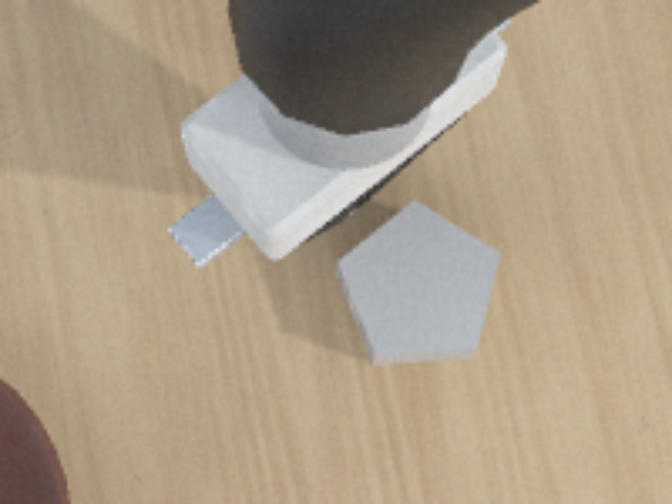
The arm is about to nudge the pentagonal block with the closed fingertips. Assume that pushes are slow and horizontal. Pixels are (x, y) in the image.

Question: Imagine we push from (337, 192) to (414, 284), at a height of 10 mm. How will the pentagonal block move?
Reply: It slides along with almost no turn.
